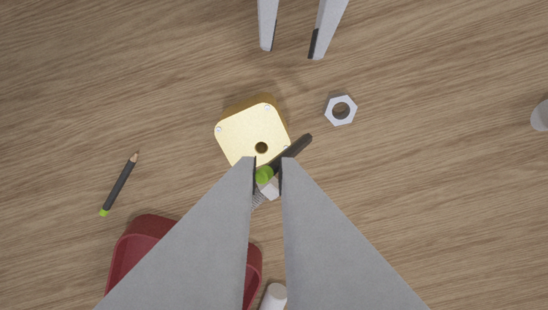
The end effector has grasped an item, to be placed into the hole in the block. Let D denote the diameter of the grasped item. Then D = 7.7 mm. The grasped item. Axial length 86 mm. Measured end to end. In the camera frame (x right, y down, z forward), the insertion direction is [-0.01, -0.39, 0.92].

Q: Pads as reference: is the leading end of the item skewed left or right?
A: right

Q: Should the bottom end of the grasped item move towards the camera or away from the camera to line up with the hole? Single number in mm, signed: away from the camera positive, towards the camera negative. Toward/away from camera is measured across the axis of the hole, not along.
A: 13

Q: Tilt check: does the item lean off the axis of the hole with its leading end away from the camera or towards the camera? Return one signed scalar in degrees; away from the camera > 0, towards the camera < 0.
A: 7

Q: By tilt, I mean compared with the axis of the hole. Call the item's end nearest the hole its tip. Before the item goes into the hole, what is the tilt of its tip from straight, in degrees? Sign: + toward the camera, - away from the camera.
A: -7°

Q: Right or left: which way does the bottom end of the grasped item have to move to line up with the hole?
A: left

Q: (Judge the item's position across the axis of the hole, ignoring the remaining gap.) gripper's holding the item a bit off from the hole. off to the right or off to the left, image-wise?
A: to the right

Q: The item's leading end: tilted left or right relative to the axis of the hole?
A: right

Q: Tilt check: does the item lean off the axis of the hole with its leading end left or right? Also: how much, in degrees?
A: right, 24 deg

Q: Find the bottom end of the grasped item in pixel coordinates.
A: (312, 133)

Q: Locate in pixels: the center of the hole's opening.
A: (261, 148)

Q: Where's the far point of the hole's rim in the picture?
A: (262, 153)

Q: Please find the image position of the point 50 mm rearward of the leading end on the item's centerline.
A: (287, 155)

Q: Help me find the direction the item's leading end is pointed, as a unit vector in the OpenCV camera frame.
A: [0.41, -0.31, 0.86]

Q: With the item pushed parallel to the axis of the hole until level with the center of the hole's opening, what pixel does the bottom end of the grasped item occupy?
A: (309, 126)
